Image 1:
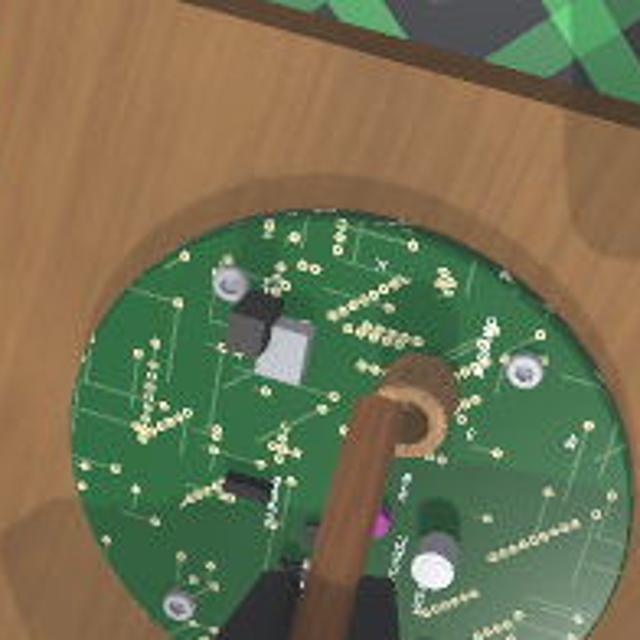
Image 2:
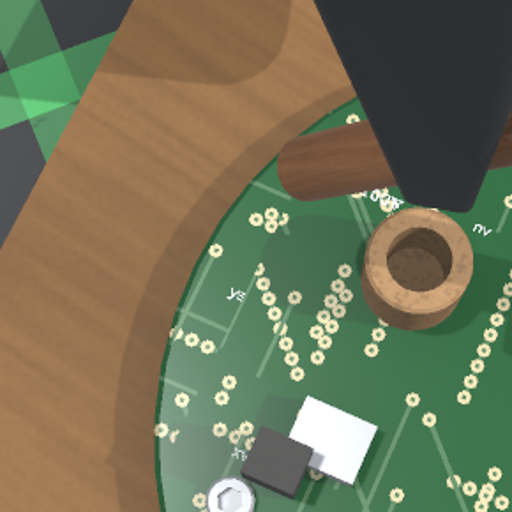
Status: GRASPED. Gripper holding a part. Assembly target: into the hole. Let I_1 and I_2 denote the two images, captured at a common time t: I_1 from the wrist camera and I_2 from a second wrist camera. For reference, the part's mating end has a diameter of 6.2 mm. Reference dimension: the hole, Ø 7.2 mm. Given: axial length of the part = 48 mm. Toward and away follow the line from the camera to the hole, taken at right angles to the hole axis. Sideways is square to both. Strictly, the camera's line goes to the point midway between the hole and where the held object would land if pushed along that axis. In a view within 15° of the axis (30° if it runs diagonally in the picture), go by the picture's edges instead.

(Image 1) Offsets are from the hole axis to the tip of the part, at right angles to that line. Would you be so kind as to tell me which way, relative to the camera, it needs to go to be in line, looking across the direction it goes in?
Away from the camera

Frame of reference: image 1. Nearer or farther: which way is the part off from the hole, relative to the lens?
Nearer
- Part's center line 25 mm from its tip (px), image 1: (328, 600)
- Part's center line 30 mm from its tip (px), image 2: (506, 126)
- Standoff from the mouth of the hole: 20.1 mm
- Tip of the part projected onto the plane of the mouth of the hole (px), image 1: (415, 340)
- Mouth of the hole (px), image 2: (419, 259)

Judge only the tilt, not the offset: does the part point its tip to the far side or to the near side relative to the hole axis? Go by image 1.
Near side

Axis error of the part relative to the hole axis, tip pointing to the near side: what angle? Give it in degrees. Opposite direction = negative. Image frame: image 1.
30
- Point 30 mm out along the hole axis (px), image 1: (348, 540)
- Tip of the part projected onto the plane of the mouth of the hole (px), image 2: (305, 222)
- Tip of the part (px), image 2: (305, 168)
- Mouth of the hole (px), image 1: (405, 422)
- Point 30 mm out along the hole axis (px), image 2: (447, 182)
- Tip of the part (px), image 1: (379, 408)

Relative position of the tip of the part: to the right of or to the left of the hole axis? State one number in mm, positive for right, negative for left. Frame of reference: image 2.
-12.3

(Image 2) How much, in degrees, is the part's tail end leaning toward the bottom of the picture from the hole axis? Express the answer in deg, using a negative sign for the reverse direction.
7

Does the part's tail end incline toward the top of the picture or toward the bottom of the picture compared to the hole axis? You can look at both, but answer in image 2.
Down
